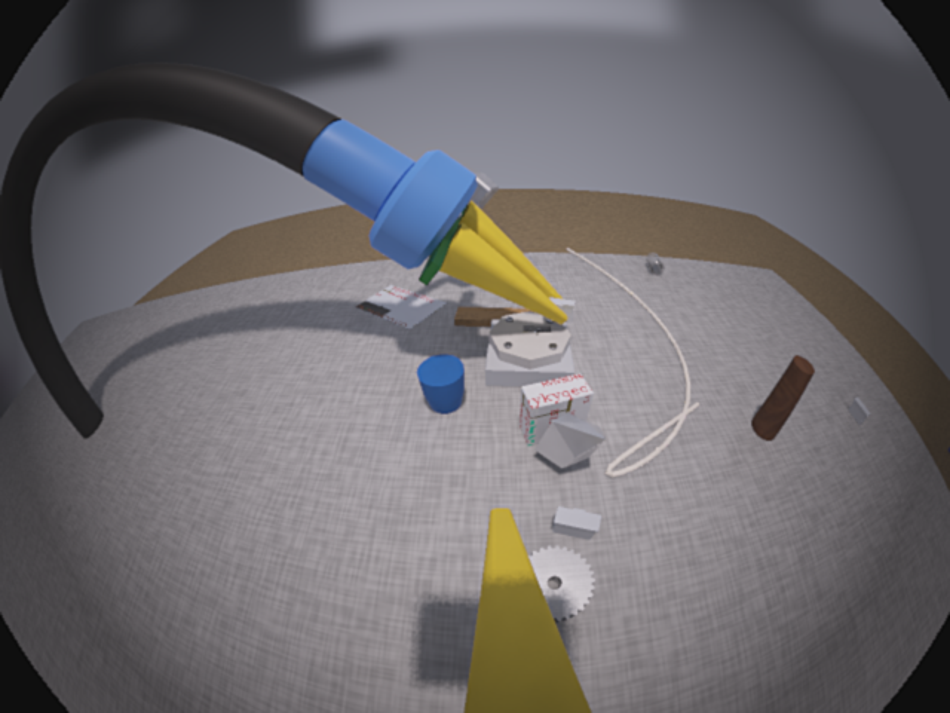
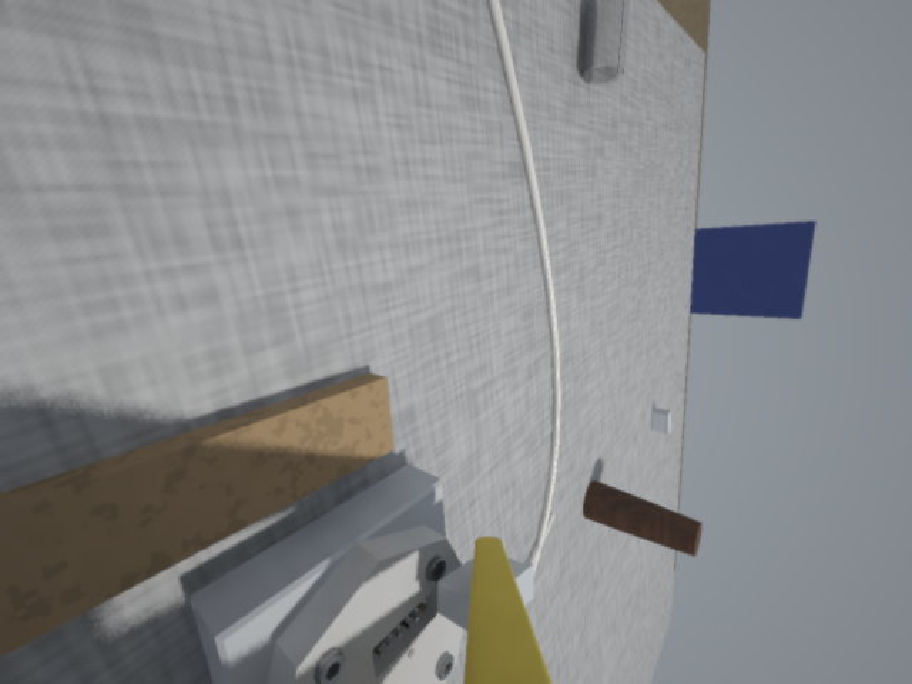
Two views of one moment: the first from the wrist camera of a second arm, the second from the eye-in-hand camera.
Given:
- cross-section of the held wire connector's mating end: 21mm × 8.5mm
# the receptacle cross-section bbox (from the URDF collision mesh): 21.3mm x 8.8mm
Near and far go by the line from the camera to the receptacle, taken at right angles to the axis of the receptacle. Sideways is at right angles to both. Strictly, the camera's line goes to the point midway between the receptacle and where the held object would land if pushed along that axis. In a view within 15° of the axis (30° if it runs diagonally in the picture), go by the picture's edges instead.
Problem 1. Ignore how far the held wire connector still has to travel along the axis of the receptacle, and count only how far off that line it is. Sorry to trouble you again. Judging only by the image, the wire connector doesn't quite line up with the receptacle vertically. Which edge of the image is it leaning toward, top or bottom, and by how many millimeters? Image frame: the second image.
Top, 17 mm

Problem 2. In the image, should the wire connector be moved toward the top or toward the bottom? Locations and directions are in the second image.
Bottom

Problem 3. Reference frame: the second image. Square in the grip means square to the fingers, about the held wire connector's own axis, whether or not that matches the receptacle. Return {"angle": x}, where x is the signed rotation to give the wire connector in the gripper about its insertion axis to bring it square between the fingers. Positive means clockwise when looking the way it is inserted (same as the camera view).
{"angle": -12.3}

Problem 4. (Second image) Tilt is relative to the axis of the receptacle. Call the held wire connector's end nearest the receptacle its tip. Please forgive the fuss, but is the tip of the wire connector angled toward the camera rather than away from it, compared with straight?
No

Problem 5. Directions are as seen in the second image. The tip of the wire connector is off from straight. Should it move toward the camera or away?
toward

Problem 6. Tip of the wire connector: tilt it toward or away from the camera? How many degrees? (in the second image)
Toward, 5.2°

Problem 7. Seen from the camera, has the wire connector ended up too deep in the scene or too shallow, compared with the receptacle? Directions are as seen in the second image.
Too deep

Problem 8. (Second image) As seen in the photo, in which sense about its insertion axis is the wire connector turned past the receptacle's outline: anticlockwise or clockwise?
clockwise

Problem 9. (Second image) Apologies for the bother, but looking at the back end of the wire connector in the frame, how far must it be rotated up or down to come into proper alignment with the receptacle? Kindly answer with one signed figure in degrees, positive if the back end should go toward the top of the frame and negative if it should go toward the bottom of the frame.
-3.3°
